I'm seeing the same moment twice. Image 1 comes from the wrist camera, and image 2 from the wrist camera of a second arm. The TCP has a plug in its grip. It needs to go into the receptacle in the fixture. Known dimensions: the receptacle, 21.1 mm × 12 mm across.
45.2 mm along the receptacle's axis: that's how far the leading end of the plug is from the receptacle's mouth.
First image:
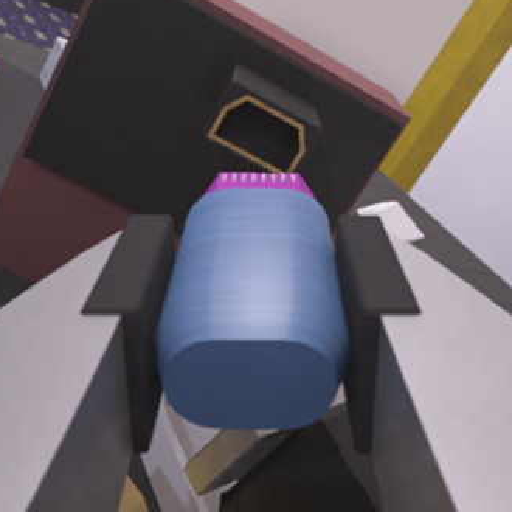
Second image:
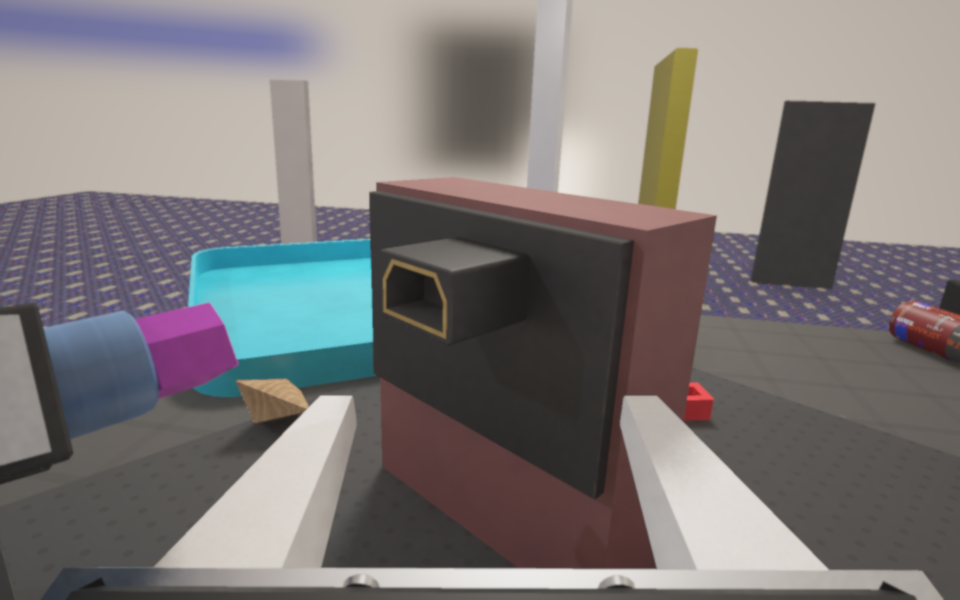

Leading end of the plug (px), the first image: (259, 201)
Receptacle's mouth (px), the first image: (261, 134)
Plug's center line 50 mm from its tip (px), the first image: (250, 373)
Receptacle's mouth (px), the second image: (413, 295)
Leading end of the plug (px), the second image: (210, 343)
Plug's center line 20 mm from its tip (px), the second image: (76, 380)
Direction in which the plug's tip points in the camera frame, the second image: [0.70, -0.23, 0.67]
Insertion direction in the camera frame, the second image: [0.71, -0.19, 0.68]
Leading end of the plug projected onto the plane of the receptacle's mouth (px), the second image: (412, 295)
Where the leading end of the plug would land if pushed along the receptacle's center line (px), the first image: (261, 134)

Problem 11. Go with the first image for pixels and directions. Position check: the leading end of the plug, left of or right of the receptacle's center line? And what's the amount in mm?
Left, 0.1 mm

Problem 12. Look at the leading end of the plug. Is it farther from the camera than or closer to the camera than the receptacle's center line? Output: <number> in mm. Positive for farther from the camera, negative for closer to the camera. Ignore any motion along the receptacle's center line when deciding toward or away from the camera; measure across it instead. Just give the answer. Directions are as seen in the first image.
-0.1

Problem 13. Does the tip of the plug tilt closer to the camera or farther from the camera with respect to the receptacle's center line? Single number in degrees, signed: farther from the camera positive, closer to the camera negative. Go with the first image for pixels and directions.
-2.3

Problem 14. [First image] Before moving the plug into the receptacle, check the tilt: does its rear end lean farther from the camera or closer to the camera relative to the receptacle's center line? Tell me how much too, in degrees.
Farther, 2.3 deg

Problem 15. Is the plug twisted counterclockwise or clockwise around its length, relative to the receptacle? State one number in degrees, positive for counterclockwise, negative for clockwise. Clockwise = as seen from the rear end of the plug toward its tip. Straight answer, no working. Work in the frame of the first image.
29.6

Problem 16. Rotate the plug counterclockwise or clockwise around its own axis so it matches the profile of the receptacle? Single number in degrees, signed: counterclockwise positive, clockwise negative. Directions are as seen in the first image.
-29.6
